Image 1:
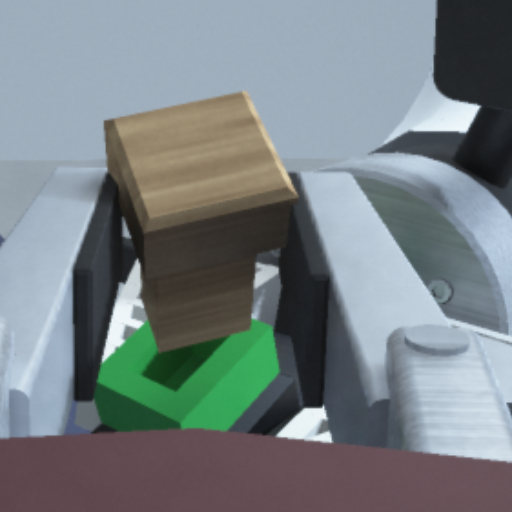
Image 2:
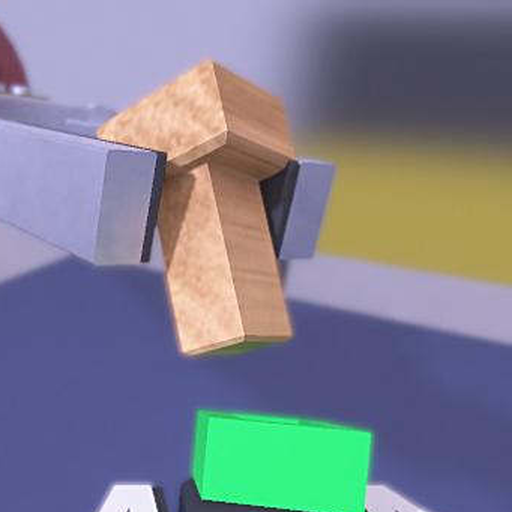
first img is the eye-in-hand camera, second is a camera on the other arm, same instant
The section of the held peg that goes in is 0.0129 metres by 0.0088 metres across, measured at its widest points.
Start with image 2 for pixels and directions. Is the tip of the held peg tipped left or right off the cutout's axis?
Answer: Right
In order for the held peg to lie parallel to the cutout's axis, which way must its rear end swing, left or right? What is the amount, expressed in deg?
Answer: 16° right
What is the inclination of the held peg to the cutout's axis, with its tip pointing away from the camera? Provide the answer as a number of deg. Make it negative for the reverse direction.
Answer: -2
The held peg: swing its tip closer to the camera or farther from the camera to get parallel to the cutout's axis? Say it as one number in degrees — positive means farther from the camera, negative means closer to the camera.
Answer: 2
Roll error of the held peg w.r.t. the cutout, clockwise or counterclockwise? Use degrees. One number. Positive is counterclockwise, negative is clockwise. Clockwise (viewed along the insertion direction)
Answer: -36
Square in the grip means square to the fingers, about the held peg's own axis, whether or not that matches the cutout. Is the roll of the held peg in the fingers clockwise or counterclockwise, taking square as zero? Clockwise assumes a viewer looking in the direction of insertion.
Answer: Counterclockwise
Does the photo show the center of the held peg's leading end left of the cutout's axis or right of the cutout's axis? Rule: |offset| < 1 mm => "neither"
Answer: Left
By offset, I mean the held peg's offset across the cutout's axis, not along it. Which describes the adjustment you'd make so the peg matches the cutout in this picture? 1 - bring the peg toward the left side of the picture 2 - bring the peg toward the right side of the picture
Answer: 2
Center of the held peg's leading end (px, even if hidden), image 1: (195, 318)
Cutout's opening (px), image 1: (180, 351)
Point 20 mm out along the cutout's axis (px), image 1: (154, 243)
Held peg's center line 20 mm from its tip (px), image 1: (196, 225)
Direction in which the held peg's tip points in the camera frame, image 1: [0.01, 0.67, 0.74]
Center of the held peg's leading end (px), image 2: (239, 348)
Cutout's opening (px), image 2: (272, 419)
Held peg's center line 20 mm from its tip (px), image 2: (208, 201)
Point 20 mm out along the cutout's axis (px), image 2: (286, 263)
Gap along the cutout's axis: 8.7 mm
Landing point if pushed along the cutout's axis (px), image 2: (233, 415)
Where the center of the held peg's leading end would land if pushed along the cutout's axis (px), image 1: (205, 363)
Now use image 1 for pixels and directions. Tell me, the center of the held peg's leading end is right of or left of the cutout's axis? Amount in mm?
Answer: 3.2 mm right
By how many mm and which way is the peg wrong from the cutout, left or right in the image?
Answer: 3.2 mm right
